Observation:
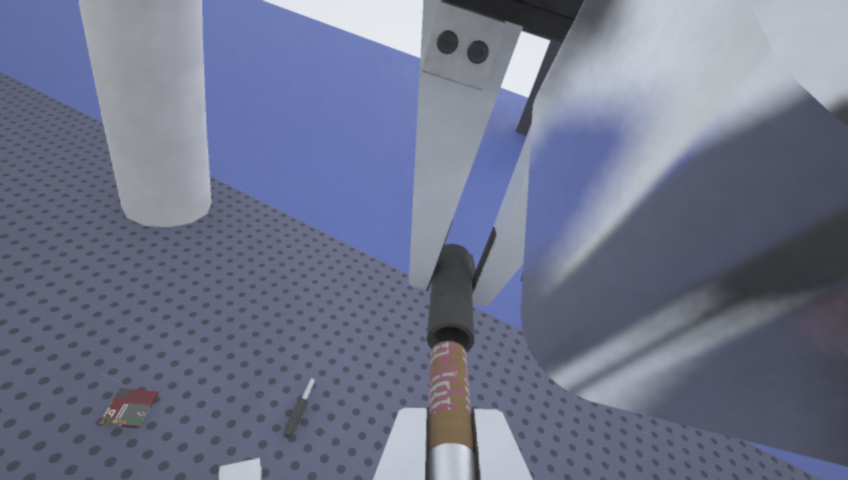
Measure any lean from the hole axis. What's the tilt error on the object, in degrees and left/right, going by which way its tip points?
2.3° left

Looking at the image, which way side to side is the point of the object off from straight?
Left

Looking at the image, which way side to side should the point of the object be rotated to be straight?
Right

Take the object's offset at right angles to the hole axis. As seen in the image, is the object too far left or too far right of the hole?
Too far left

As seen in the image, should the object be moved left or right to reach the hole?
Right

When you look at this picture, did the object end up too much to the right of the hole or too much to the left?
left

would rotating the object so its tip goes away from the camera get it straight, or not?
no

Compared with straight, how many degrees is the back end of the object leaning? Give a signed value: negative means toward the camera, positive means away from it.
-2.9°

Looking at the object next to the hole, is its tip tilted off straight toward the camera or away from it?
Its tip is tilted off away from the camera.
